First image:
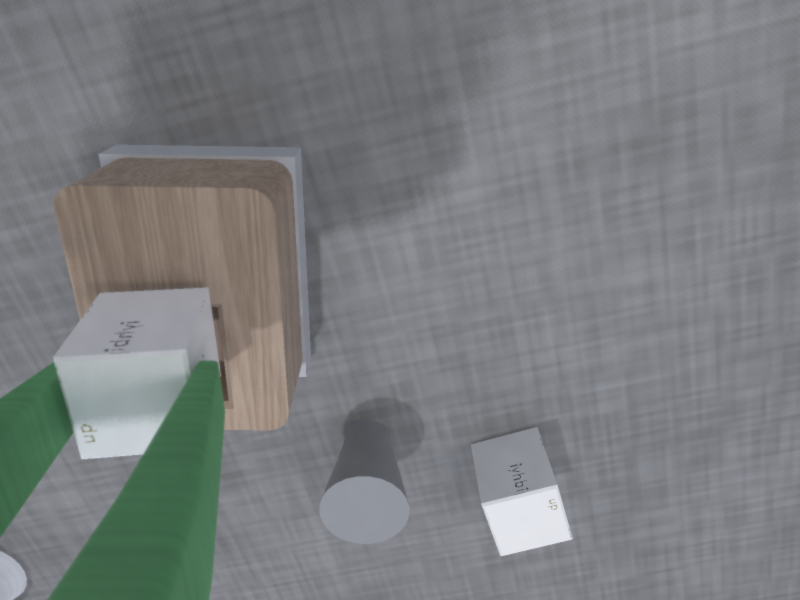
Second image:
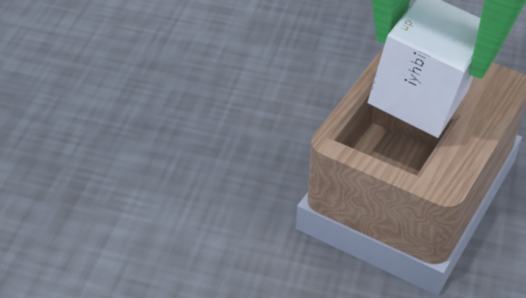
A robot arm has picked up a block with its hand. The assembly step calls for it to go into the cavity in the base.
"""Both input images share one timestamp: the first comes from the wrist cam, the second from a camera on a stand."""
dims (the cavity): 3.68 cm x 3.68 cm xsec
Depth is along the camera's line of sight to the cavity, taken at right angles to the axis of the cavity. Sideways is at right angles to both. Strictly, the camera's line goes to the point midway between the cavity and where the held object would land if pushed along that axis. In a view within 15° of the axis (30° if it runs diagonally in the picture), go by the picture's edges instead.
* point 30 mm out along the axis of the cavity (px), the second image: (403, 71)
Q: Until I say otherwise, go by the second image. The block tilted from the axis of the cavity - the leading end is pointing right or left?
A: left
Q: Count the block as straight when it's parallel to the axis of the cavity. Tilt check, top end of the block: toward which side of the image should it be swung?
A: Left
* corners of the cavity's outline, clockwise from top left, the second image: (374, 84), (454, 116), (417, 172), (334, 136)
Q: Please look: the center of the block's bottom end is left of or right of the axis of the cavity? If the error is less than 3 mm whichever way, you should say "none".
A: right
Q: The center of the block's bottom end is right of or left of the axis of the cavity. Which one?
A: right
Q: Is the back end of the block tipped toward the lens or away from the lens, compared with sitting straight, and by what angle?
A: Toward the lens, 2°
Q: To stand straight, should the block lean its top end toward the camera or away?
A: away
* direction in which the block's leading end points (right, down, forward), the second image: [-0.12, 0.64, 0.76]
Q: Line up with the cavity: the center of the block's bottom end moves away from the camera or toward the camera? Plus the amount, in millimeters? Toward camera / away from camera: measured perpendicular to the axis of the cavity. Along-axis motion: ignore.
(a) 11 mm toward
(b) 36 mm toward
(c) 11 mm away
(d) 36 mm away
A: a
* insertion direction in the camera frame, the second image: [-0.01, 0.69, 0.72]
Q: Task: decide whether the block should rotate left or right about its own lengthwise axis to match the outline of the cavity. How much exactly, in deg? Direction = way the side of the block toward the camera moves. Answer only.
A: left, 1°
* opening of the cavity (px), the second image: (395, 126)
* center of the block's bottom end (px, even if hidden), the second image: (417, 98)
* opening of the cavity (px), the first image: (166, 358)
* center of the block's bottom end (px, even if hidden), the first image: (163, 334)
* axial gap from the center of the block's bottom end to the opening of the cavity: 7 mm
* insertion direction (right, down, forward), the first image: [0.00, -0.43, 0.90]
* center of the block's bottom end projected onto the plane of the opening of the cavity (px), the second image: (415, 110)
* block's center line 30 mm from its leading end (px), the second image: (436, 45)
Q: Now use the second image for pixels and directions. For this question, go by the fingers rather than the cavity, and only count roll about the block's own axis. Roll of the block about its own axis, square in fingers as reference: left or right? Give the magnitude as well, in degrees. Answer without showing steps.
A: 0°
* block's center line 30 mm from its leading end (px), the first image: (139, 388)
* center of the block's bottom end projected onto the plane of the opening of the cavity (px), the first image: (171, 324)
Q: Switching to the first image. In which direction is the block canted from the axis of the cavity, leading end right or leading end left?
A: left
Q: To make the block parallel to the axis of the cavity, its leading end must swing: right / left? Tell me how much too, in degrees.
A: right, 6°
